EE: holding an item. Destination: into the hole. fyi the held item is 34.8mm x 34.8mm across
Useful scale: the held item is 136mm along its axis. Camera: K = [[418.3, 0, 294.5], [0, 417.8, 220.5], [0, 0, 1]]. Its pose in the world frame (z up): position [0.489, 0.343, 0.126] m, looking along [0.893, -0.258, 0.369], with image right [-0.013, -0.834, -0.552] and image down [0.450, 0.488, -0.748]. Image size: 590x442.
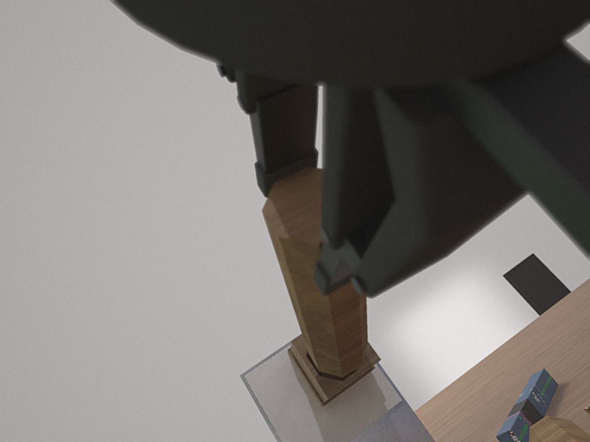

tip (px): [337, 346]
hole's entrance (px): [335, 350]
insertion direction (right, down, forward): [0.00, 0.44, 0.90]
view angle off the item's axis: 22.0°
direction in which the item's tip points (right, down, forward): [0.15, 0.62, 0.77]
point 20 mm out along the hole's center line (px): [338, 344]
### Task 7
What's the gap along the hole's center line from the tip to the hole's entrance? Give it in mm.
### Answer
Can't tell exactly when looking along the axis: roughly 3 to 33 mm. A side view would settle it.
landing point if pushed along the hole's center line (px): [335, 350]
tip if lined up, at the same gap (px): [337, 346]
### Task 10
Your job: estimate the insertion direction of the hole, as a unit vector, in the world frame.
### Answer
[1.00, -0.01, 0.00]
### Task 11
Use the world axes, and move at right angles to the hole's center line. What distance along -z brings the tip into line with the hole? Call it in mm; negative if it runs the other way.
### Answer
0.0
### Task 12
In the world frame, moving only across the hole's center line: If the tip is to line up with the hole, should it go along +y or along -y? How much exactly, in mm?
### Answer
0.2 mm -y
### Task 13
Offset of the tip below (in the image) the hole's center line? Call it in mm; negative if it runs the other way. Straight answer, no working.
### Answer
0.1
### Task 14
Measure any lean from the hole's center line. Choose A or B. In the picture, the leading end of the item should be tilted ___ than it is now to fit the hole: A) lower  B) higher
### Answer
B
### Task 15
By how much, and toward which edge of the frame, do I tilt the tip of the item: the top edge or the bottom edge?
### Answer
12.3° toward the top edge
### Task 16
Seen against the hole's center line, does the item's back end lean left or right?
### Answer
left
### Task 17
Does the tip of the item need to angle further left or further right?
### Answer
Further left
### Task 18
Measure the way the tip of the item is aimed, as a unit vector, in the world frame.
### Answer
[0.97, -0.02, -0.26]
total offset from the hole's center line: 0.2 mm
